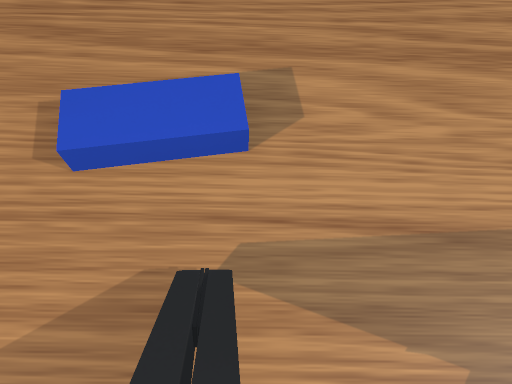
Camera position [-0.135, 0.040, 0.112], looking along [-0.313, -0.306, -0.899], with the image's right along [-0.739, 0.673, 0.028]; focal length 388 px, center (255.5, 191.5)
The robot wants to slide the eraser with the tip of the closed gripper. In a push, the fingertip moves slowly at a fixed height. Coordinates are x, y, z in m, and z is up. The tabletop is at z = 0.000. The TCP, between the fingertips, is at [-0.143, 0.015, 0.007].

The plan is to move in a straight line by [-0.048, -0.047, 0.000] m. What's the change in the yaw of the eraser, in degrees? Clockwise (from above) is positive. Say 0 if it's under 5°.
-39
